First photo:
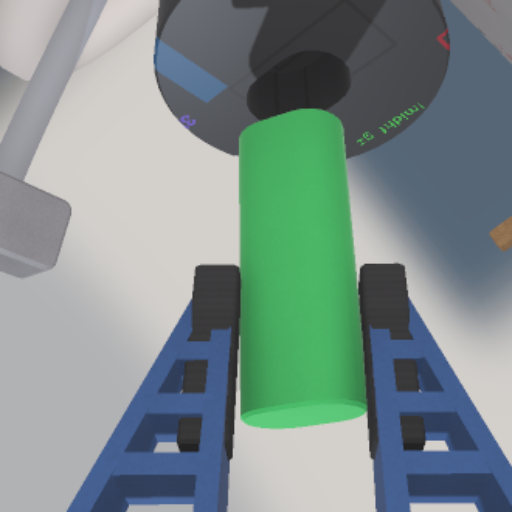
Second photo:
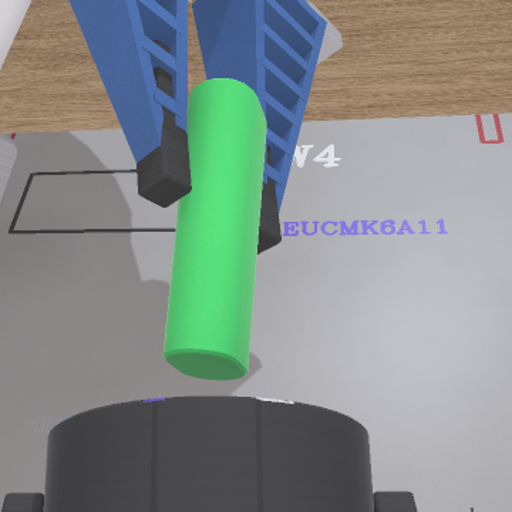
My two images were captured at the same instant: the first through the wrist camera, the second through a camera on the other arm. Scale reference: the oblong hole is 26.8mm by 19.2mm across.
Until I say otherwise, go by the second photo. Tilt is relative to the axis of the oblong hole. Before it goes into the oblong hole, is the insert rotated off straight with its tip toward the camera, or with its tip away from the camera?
It's rotated with its tip away from the camera.
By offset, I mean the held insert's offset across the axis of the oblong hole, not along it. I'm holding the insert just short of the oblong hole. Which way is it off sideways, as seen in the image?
Left.
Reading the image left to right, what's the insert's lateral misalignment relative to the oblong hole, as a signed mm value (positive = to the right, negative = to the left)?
-3 mm
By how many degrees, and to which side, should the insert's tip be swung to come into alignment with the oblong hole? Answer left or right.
5 degrees, right
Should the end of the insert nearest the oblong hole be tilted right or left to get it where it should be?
right
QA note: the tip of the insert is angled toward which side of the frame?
Left
